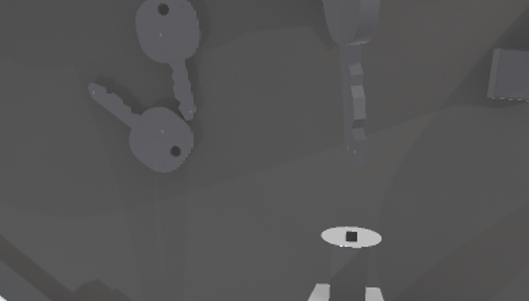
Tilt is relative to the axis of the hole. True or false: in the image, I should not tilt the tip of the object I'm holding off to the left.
False
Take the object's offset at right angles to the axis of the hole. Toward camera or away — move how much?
10.2 mm away from the camera.
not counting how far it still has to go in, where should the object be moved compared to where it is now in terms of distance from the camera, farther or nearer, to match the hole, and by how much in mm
farther, 10.2 mm
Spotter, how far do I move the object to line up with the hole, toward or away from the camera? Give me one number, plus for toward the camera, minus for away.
-10.2 mm
